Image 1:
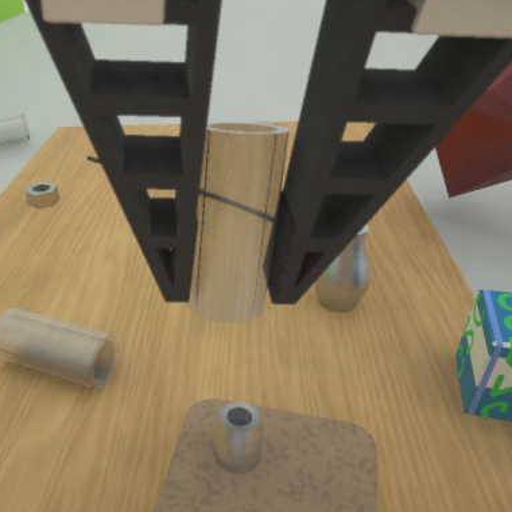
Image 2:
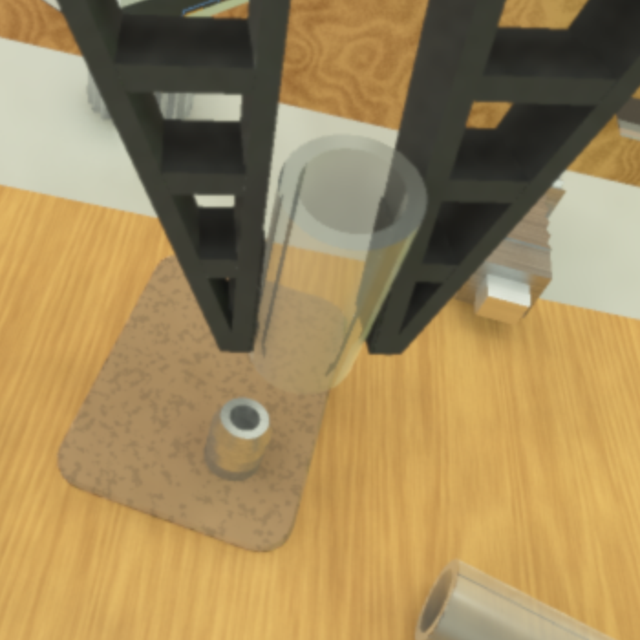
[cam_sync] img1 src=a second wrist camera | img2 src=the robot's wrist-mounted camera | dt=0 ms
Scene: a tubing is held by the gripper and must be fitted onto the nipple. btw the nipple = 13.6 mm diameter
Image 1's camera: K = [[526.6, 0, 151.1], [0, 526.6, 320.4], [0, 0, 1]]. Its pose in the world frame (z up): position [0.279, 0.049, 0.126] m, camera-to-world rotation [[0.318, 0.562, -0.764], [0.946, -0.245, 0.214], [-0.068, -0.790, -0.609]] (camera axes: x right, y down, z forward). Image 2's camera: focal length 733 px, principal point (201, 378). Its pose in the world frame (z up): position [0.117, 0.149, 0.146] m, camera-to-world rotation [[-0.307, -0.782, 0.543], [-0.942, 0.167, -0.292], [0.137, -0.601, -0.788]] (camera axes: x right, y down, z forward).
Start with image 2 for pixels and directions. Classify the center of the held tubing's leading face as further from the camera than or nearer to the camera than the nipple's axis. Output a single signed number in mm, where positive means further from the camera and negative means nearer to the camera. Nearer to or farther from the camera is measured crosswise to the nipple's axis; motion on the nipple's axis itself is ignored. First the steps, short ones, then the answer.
Image 2: lower end at (301, 346), nipple at (244, 417)
Image 1: lower end at (224, 305), nipple at (239, 416)
Let g be the gap along the axis, d the offset away from image 2's camera, and s the offset to the right in image 2
s ≈ 5.6 mm
In image 2 it looks 14.9 mm out along the axis: 0.59 g + 0.81 d - 0.02 s = 14.9
In image 1 it looks 26.0 mm out along the axis: 0.67 g - 0.73 d + 0.11 s = 26.0
Solving: g = 32.4 mm, d = -5.1 mm
So: -5.1
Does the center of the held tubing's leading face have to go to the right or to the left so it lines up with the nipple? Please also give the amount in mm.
5.6 mm left
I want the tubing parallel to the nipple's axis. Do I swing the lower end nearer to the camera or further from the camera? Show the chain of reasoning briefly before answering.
If it were straight, the tubing would be seen about 43° from end-on
It's seen about 31° from end-on
Its top leans 43 - 31 = 12° nearer to the camera, so its lower end points further from the camera
So: nearer
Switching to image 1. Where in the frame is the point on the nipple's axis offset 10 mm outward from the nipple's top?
(240, 390)
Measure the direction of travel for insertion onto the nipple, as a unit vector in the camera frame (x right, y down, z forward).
[0.07, 0.79, 0.61]
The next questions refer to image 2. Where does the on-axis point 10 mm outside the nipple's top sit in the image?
(253, 390)
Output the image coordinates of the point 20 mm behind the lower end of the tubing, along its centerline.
(322, 282)
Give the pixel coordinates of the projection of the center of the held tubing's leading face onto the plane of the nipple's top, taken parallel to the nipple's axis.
(263, 444)
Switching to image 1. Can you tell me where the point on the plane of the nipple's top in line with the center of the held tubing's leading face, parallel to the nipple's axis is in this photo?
(222, 399)
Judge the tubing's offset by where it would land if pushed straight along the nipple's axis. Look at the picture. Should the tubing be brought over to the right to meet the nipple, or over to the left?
right
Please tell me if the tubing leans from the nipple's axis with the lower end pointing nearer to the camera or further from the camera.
nearer
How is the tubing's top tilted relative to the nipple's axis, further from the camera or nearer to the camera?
further
